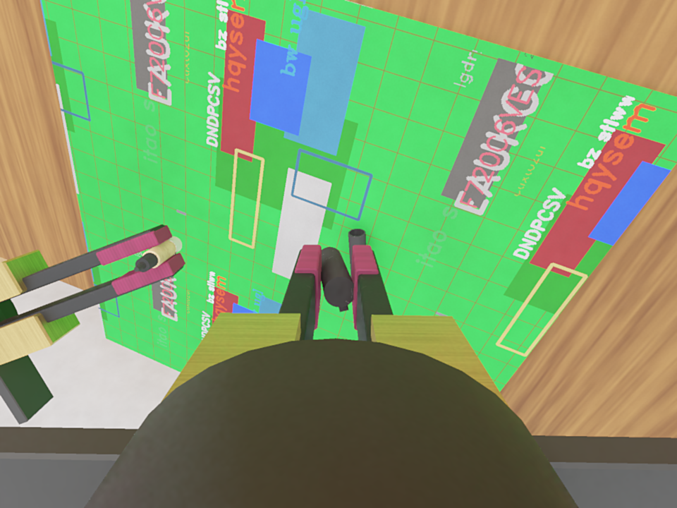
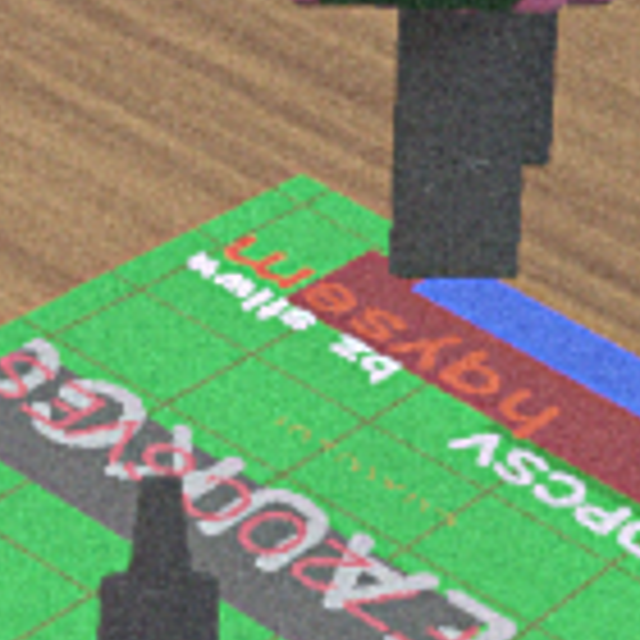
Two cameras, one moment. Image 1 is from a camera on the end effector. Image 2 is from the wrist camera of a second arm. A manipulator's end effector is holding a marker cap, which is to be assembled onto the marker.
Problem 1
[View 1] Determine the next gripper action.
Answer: Tilt the marker cap's rear end 6° left and 2° toward the bottom of the picture, pivoting on its leading end. Move the marker cap 89.1 mm left and 5.7 mm toward the bottom of the picture. Then push it straight on.
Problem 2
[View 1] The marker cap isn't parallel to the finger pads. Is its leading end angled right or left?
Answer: left
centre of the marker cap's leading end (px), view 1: (329, 258)
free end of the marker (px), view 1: (136, 269)
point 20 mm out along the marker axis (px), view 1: (113, 284)
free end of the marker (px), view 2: (161, 476)
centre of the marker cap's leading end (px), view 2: (453, 278)
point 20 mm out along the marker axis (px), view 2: (168, 110)
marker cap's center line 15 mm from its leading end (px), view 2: (460, 97)
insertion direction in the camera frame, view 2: [-0.02, 0.94, 0.33]
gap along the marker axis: 0.7 mm
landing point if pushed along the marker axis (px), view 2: (452, 286)
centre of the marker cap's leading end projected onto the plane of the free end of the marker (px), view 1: (329, 258)
